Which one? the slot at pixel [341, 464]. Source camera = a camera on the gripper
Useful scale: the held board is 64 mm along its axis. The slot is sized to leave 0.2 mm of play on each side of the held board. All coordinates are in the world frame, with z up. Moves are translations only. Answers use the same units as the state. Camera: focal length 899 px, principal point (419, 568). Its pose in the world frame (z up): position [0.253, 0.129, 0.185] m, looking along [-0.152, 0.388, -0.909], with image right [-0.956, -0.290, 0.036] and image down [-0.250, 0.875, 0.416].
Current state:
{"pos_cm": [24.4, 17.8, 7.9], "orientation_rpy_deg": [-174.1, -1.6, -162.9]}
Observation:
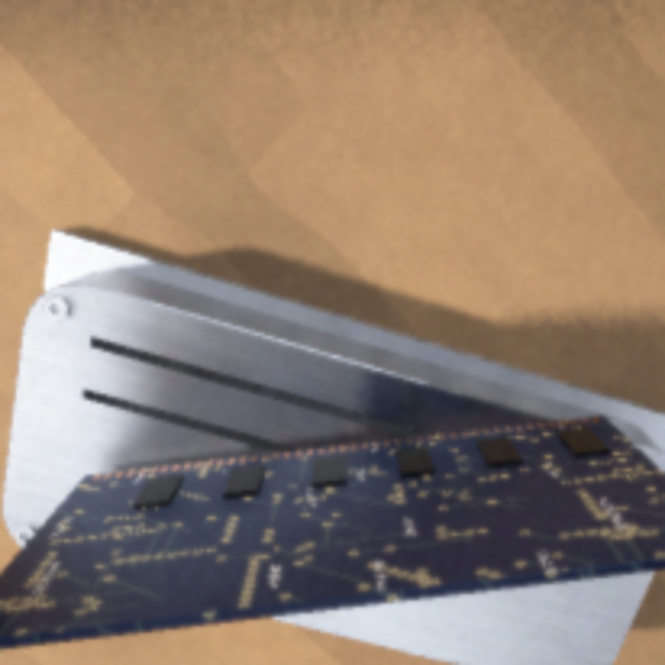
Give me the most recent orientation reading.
[-174.1, -1.6, -162.9]
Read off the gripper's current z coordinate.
7.9
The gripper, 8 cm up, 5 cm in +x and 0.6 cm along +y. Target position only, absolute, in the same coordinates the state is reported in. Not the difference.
[29.4, 18.4, 15.9]
